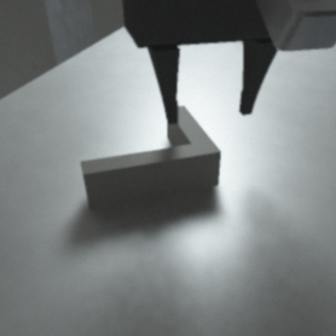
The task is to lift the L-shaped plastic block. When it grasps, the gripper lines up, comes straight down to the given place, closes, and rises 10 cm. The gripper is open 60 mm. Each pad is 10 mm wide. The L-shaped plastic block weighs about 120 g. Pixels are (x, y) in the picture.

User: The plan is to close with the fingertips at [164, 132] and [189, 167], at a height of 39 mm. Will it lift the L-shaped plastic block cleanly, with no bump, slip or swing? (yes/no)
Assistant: no
